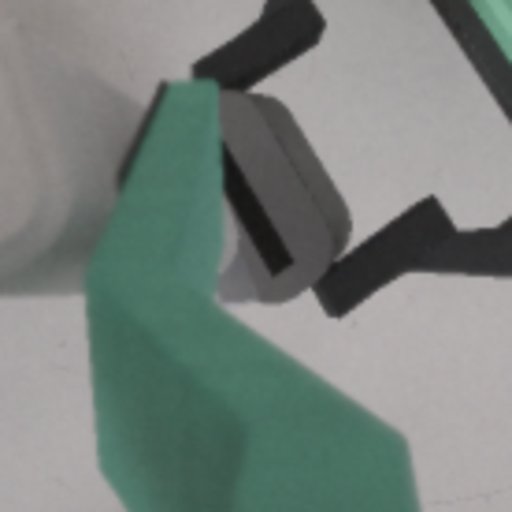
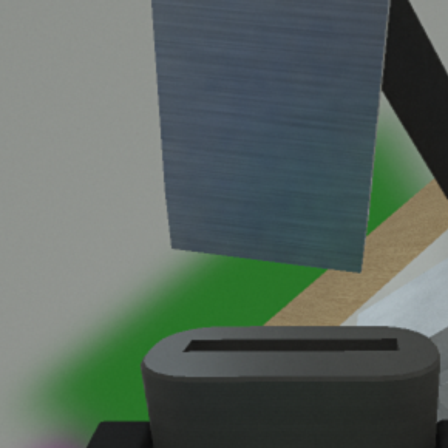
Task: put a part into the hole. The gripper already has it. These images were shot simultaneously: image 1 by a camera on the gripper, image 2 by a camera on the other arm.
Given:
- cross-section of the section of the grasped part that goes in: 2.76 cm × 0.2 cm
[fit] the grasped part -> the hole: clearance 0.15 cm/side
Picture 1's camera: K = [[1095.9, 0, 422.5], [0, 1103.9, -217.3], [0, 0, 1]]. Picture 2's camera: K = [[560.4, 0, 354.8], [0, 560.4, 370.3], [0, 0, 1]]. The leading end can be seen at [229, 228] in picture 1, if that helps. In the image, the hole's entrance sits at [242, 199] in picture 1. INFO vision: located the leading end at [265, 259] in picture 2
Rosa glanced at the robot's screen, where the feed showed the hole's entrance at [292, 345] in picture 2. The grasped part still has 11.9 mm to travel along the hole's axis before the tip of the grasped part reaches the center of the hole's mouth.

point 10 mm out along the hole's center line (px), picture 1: [233, 202]
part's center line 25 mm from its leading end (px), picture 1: [204, 220]
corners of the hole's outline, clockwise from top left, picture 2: [191, 339], [396, 338], [399, 350], [182, 351]
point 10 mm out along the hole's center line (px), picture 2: [289, 277]
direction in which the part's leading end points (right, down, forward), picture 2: [-0.09, 0.87, 0.48]
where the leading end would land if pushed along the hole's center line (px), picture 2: [271, 339]
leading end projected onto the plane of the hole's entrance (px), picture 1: [241, 222]
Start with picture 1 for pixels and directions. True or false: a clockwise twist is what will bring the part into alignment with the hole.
False
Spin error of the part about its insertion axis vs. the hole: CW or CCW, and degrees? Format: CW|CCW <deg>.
CW 7.9
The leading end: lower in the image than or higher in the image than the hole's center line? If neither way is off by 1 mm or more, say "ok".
lower
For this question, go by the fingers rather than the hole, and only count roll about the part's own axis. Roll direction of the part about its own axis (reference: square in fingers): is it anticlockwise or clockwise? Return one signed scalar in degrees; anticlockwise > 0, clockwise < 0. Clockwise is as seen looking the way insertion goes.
+26.0
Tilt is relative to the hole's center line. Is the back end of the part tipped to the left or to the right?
right
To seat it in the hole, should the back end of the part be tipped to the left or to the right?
left
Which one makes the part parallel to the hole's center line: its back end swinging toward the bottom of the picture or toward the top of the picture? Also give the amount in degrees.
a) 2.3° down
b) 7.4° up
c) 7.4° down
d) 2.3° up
c
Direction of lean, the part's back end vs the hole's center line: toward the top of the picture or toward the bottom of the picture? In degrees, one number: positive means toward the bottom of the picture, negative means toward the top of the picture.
-7.4
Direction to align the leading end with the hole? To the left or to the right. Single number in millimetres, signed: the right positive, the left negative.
0
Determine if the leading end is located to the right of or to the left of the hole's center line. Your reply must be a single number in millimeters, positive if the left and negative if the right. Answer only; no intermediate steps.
0
